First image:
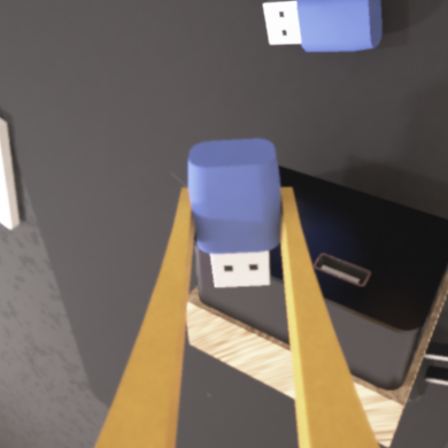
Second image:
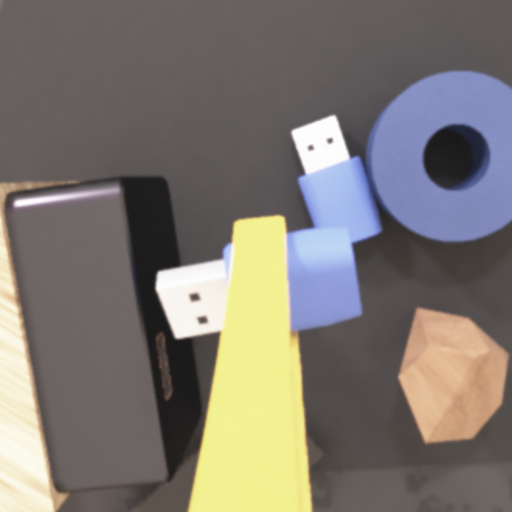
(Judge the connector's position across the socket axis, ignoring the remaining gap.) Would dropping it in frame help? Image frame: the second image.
Yes
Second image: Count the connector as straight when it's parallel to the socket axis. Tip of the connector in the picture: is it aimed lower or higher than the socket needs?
lower
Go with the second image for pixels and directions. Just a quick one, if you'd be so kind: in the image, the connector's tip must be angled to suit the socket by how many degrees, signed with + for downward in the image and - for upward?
-3°
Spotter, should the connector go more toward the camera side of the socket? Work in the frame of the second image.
No
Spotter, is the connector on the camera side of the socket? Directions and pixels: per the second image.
Yes
